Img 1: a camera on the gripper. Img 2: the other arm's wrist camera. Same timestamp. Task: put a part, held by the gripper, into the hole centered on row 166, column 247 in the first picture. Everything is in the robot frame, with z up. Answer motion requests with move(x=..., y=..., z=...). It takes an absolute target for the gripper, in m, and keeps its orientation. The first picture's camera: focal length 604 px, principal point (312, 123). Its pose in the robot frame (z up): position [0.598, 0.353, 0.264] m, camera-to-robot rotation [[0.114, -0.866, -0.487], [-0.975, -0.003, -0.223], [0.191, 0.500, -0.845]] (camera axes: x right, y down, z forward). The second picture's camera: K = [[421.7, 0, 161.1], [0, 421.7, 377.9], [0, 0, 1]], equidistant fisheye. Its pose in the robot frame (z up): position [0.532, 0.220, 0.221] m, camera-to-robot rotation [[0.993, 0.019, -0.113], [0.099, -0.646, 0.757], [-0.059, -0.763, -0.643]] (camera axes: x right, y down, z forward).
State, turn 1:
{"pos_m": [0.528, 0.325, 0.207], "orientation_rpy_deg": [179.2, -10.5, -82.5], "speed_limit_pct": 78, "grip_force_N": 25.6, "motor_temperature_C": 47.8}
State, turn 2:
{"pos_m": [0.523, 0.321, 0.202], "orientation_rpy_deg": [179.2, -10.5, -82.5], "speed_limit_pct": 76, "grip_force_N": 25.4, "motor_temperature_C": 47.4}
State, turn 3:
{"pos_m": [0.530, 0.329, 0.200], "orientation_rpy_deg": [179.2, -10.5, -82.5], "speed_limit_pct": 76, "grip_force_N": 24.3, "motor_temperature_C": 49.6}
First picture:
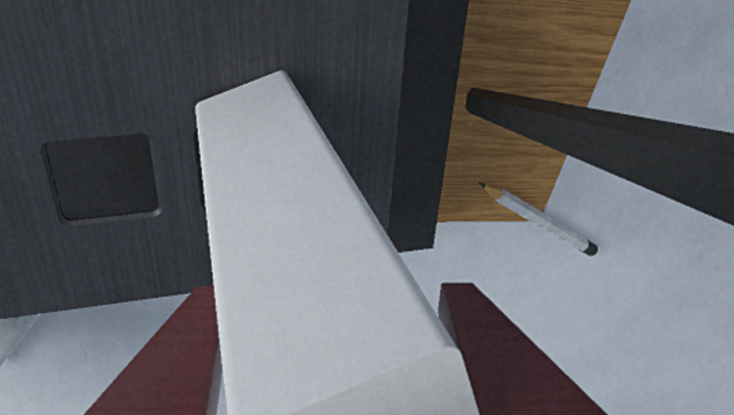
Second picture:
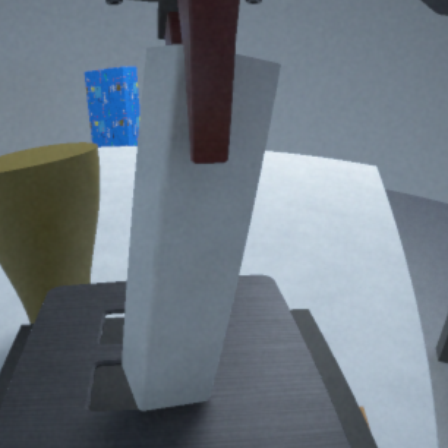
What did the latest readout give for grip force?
24.3 N
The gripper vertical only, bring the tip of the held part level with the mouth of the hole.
move(x=0.530, y=0.329, z=0.197)
